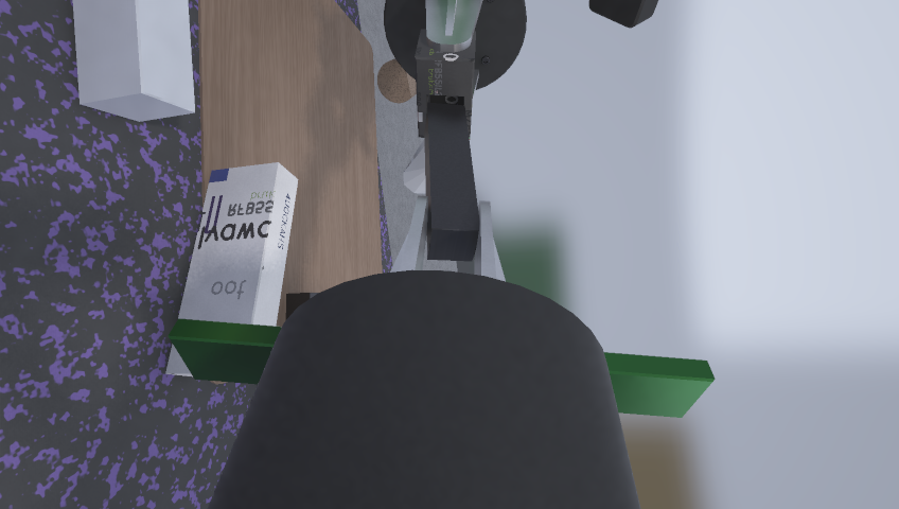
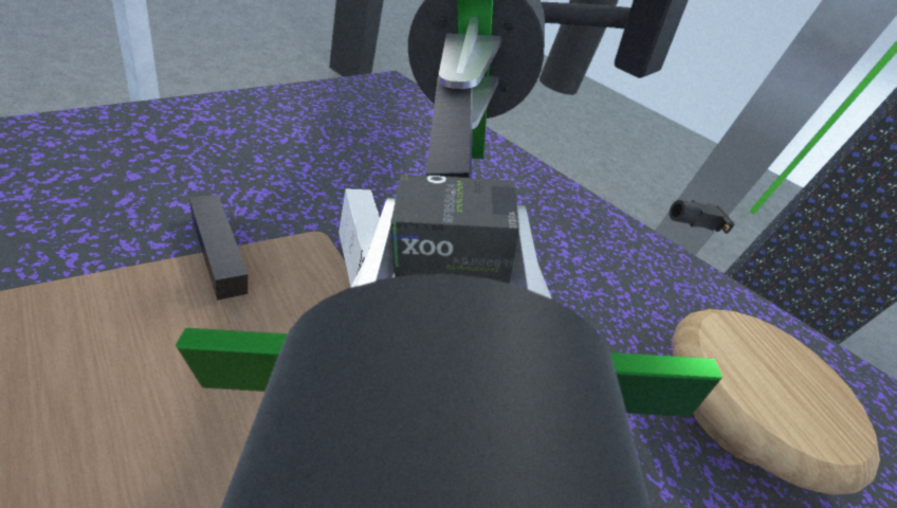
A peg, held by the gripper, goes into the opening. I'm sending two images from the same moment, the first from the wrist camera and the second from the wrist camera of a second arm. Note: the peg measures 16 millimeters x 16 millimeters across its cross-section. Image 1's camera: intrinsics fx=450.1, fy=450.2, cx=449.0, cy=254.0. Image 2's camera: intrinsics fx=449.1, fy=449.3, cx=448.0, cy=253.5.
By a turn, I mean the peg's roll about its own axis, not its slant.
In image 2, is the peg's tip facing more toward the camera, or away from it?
Toward
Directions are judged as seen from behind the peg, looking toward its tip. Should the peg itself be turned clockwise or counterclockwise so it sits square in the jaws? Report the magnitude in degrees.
4 degrees counterclockwise
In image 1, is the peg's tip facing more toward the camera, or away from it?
Away
